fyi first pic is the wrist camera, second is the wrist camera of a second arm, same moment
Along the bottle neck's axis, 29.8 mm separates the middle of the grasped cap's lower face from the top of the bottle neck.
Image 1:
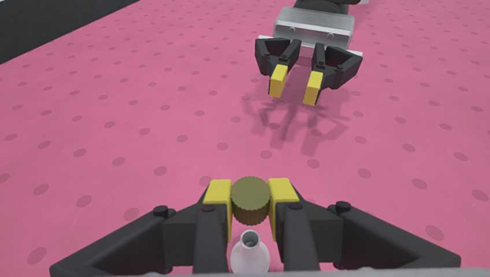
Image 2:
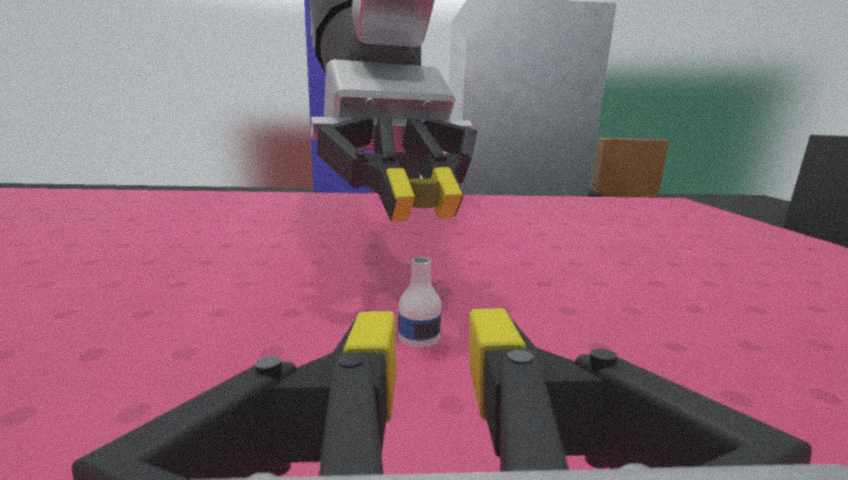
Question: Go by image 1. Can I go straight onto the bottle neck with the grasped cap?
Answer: Yes. It's lined up and straight, so push it straight on.
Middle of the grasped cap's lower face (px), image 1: (250, 208)
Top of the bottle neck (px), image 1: (250, 239)
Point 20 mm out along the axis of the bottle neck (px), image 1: (250, 219)
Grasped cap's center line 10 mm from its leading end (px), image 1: (250, 195)
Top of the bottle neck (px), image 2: (421, 260)
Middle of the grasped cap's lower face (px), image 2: (422, 204)
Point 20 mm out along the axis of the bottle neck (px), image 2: (422, 223)
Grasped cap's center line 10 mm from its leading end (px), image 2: (423, 185)
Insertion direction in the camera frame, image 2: [-0.03, 0.95, 0.30]
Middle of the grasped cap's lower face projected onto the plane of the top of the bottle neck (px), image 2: (421, 260)
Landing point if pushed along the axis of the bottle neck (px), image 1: (250, 239)
